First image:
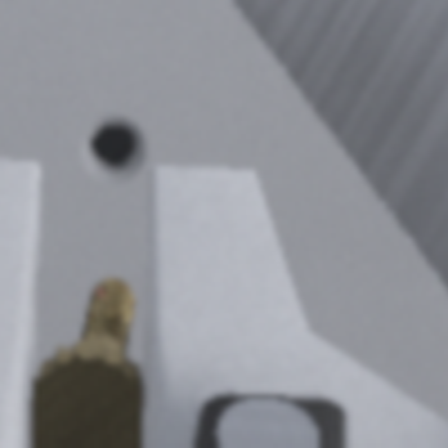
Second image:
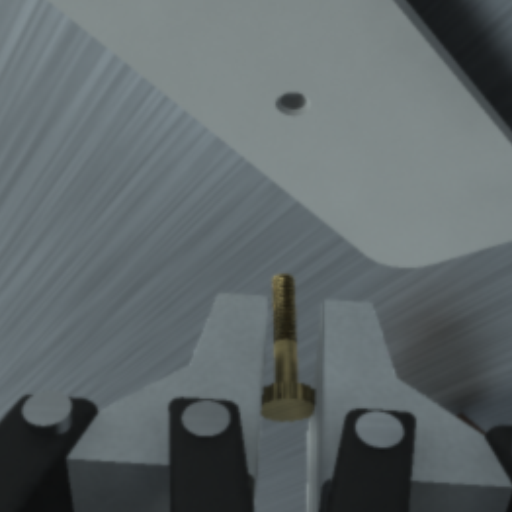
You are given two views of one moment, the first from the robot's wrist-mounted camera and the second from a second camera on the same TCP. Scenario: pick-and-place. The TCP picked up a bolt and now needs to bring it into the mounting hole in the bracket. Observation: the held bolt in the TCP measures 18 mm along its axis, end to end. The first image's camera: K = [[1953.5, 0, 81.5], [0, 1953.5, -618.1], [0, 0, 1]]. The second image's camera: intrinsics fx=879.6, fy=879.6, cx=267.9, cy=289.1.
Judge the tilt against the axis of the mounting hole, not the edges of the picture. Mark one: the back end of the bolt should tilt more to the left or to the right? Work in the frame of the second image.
left

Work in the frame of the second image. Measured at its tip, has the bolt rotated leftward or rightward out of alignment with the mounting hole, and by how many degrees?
Leftward, 4°

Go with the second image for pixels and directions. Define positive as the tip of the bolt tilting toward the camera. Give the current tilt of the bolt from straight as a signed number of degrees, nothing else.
-3

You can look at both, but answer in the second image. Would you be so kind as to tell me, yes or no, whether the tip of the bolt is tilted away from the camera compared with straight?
Yes

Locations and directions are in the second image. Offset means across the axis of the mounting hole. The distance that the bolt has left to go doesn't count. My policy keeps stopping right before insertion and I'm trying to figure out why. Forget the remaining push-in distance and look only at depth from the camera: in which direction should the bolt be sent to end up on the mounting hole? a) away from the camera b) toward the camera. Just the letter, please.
a

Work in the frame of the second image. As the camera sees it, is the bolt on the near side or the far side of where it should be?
the near side

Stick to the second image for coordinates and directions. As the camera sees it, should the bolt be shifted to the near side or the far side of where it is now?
the far side
